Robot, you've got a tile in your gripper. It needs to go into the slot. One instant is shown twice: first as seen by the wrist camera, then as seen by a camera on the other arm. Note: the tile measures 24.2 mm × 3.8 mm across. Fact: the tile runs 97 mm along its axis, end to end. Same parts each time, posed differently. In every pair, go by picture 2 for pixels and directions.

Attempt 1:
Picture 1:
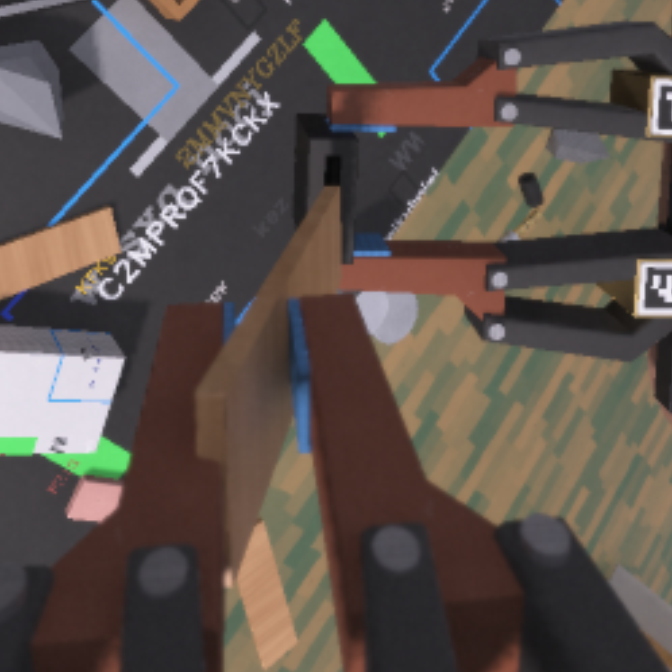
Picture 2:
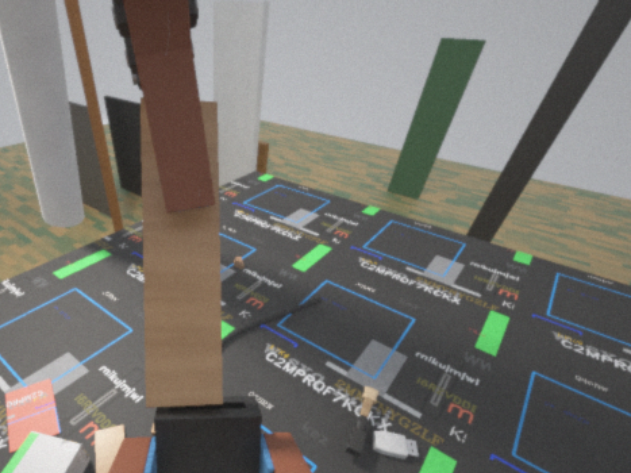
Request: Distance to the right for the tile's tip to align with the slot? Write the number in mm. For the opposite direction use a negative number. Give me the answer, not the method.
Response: 7.4
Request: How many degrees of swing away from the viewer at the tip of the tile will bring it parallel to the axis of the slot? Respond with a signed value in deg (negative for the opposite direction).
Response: 16
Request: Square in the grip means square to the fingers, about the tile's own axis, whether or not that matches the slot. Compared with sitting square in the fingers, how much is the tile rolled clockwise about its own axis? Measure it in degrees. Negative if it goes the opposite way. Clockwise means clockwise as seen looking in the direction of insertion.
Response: 0
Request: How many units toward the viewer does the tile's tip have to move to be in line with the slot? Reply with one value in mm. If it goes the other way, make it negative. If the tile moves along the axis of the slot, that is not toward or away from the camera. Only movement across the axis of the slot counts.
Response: -0.6
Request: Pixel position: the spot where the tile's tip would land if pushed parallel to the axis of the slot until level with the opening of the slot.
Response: [184, 407]

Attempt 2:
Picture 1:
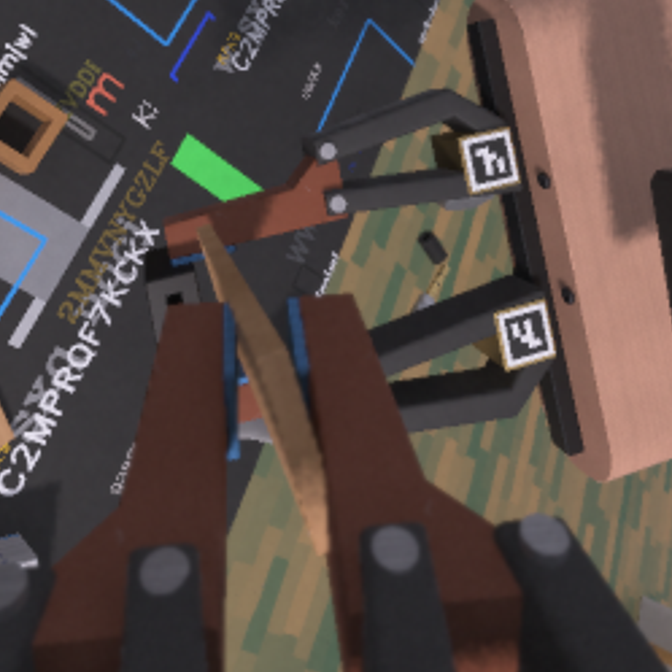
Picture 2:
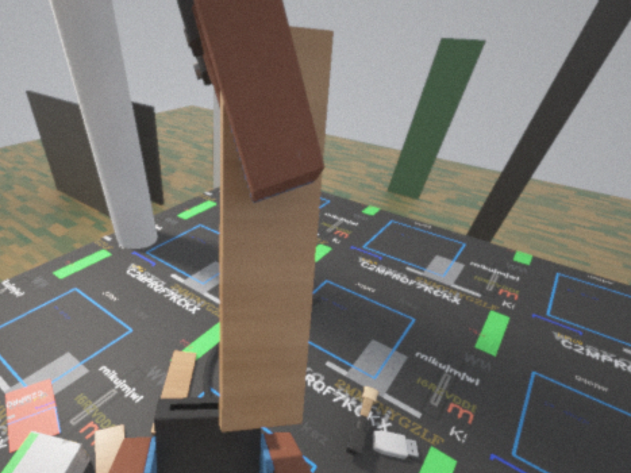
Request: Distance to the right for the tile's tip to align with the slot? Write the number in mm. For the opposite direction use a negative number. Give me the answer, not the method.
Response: -16.5
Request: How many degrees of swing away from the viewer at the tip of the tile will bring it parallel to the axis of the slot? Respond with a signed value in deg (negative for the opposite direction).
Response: 0
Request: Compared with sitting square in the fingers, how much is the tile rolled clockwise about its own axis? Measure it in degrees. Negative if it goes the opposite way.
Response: -15
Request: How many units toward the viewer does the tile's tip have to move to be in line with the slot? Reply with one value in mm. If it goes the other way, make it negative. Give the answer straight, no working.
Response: -10.0
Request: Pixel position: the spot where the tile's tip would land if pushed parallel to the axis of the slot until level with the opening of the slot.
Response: [260, 425]

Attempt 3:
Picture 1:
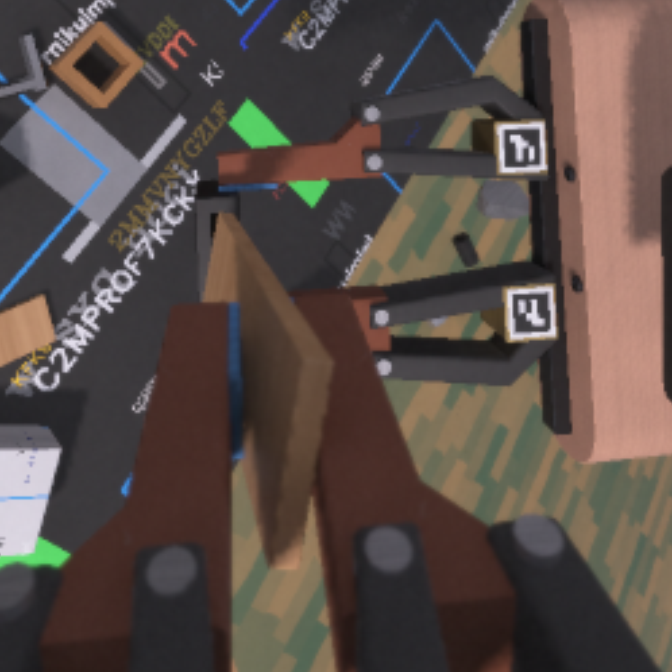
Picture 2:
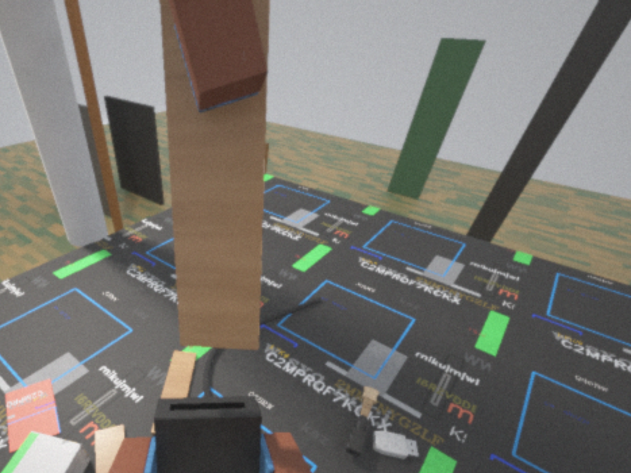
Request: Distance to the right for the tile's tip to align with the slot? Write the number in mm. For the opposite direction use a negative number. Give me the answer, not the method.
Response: -3.8
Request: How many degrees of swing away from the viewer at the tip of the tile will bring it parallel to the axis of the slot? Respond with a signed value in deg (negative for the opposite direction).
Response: -5
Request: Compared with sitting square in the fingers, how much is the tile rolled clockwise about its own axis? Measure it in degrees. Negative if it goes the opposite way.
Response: 13
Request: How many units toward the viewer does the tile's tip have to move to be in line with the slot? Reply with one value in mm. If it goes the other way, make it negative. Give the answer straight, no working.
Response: 0.8
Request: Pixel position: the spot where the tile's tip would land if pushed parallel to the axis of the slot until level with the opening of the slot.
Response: [219, 404]

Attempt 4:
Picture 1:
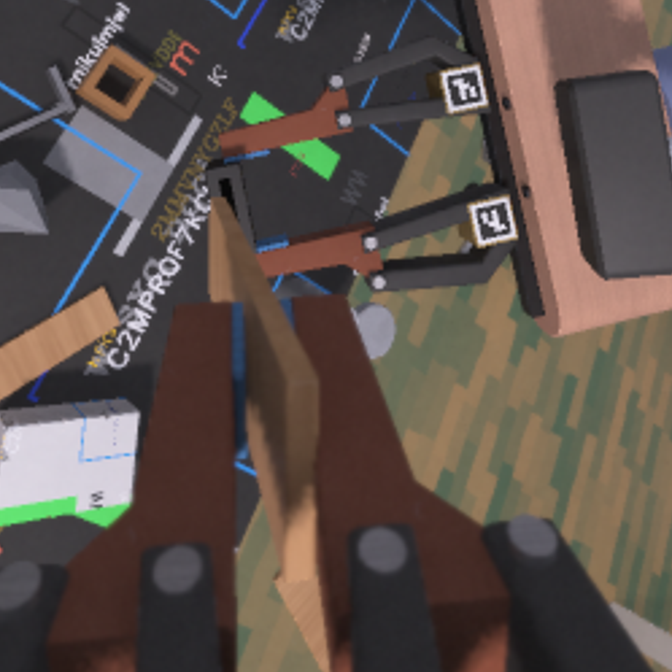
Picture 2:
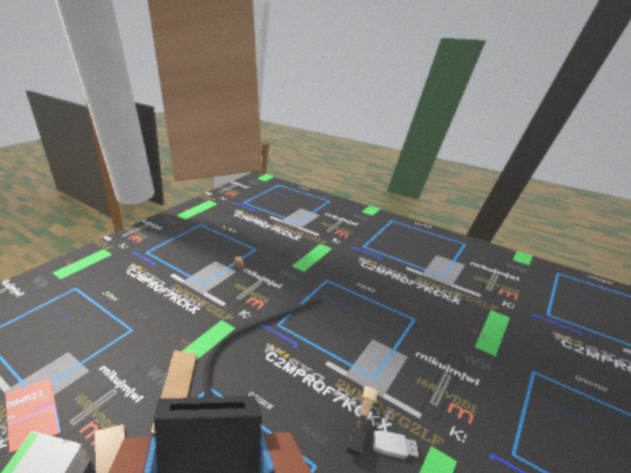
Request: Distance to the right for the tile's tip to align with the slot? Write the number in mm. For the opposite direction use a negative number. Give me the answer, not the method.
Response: -3.4
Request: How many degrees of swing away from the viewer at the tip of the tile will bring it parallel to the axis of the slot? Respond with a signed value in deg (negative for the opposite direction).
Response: -7
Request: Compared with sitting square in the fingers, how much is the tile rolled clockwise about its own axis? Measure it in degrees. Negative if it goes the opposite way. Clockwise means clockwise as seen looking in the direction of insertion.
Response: 3
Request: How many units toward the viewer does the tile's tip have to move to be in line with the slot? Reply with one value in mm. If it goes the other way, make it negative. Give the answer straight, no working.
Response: 2.7
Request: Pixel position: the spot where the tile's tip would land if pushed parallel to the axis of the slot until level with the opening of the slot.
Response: [218, 401]
